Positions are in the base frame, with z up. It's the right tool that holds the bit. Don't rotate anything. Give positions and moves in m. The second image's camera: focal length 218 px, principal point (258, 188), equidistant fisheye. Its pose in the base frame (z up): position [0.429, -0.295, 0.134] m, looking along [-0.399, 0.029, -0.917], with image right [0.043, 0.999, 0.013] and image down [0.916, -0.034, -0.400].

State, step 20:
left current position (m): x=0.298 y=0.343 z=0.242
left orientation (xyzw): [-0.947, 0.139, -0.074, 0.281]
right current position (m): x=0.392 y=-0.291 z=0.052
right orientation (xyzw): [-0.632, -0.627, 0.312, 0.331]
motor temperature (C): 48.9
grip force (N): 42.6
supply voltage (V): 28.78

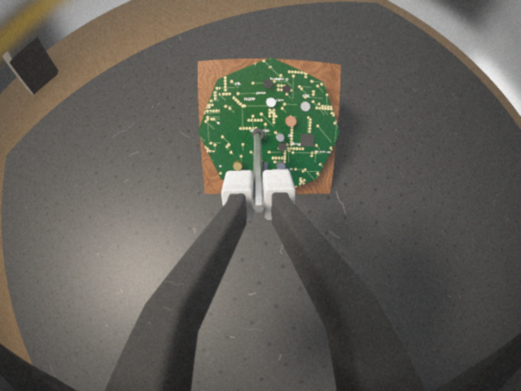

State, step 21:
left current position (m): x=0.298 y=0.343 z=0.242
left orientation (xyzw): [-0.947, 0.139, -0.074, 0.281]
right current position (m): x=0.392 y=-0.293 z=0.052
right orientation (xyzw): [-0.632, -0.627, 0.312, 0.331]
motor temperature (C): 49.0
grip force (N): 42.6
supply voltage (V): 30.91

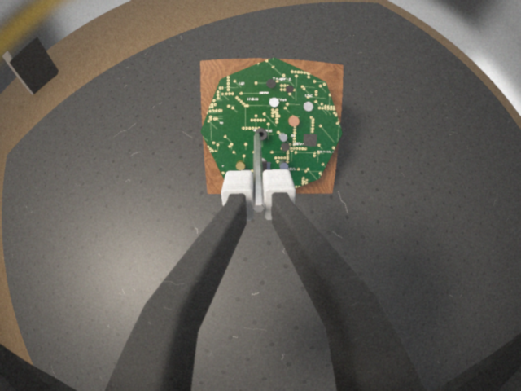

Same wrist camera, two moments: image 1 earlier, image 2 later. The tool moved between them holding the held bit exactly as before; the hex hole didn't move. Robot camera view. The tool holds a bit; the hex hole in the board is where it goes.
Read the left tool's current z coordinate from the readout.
0.242
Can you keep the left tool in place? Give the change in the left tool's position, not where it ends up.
x=0.000 y=0.000 z=0.000
